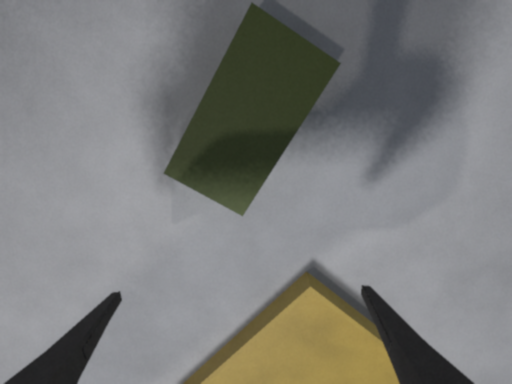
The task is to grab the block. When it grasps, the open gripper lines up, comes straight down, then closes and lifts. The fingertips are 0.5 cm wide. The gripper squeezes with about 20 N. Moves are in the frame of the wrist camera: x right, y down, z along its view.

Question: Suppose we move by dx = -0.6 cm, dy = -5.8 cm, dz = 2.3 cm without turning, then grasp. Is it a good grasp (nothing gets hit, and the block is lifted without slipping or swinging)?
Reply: Yes

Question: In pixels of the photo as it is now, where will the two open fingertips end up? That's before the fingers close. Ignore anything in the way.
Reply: [128, 163] and [332, 157]

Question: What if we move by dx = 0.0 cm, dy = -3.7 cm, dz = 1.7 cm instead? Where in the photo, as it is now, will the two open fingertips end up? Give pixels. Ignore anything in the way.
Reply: [136, 206] and [349, 200]

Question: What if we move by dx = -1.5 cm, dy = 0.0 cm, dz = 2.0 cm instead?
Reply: [108, 281] and [316, 276]
